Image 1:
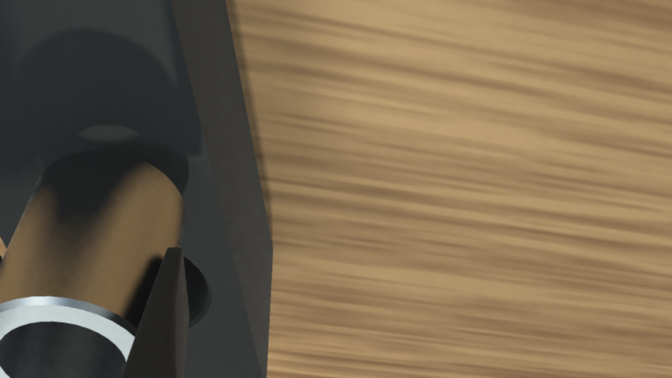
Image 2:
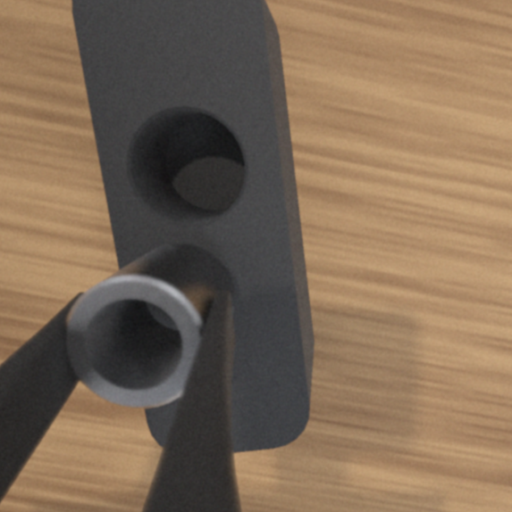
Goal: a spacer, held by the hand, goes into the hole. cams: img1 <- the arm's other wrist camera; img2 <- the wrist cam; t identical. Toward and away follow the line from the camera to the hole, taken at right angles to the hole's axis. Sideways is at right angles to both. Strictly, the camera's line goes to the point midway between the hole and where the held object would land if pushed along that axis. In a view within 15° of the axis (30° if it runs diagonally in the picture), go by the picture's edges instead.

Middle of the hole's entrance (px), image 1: (140,292)
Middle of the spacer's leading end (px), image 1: (111,209)
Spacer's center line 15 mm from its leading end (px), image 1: (88,281)
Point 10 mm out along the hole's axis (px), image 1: (130,335)
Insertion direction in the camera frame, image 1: [-0.03, -0.64, 0.77]
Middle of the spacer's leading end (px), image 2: (181,295)
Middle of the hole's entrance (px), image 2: (187,168)
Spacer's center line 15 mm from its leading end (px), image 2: (160,318)
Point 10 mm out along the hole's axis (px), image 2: (174,170)
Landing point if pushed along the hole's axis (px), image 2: (190,287)
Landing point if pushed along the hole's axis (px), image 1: (120,180)
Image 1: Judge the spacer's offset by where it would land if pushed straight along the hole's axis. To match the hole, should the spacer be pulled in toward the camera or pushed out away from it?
Pushed out
